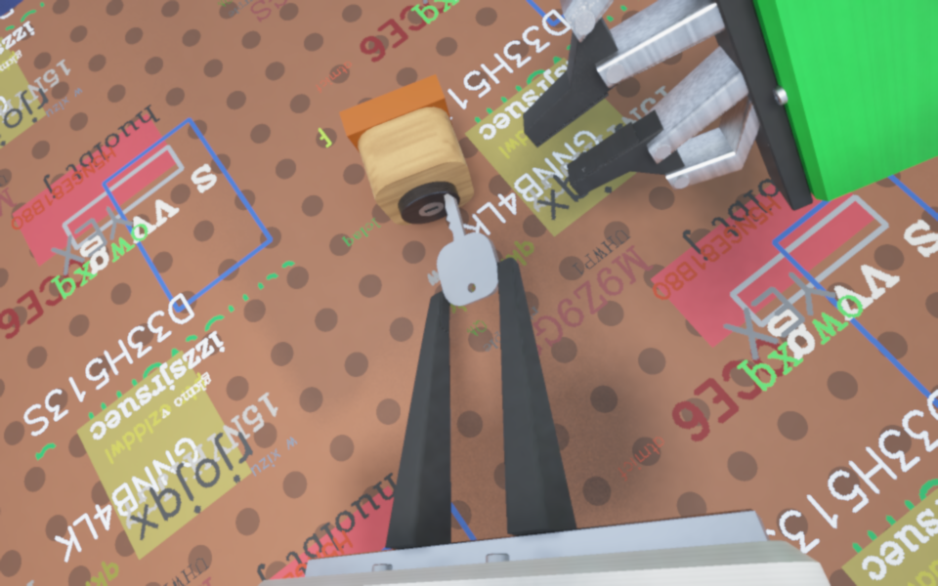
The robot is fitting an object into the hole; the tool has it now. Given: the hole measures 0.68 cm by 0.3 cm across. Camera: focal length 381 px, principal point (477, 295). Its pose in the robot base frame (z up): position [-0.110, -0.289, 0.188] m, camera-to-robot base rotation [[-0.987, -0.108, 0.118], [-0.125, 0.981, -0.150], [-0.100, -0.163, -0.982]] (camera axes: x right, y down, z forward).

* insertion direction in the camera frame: [-0.33, -0.92, 0.19]
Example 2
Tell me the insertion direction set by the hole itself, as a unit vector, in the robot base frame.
[0.45, -0.89, 0.00]
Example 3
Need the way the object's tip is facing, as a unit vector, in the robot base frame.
[0.39, -0.92, -0.03]
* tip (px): (447, 195)
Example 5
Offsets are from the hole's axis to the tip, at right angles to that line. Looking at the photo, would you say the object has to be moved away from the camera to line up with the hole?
Yes
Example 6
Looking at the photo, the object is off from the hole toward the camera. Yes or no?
Yes
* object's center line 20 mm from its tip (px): (459, 237)
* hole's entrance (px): (431, 209)
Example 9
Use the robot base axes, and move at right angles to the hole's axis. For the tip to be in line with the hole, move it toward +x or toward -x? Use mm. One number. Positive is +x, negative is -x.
8.4
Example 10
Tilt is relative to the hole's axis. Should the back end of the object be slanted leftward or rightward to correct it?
It should be slanted rightward.
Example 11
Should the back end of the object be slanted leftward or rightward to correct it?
It should be slanted rightward.
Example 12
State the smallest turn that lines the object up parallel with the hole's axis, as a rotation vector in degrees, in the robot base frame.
[-2, -1, 4]
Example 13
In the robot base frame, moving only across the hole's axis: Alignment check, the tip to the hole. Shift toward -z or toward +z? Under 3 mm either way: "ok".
-z
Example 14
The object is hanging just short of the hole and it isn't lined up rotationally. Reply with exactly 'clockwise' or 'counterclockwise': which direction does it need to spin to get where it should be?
clockwise
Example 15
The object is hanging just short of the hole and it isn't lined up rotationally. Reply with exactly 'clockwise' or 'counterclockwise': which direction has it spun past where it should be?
counterclockwise
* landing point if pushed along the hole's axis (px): (445, 190)
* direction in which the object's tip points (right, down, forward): [-0.27, -0.94, 0.22]
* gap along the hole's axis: 2.3 mm
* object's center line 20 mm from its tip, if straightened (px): (462, 236)
